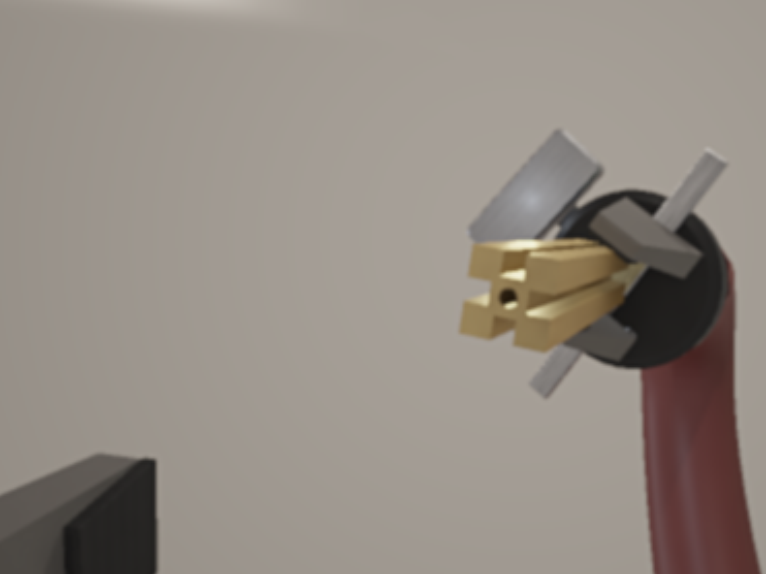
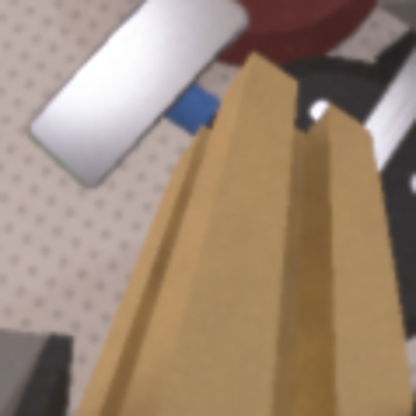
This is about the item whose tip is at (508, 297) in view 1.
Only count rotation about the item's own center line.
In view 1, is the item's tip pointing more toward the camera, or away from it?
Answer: Toward
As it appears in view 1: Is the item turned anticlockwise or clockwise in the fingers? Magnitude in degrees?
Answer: Anticlockwise, 27 degrees
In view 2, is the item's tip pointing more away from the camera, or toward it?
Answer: Away
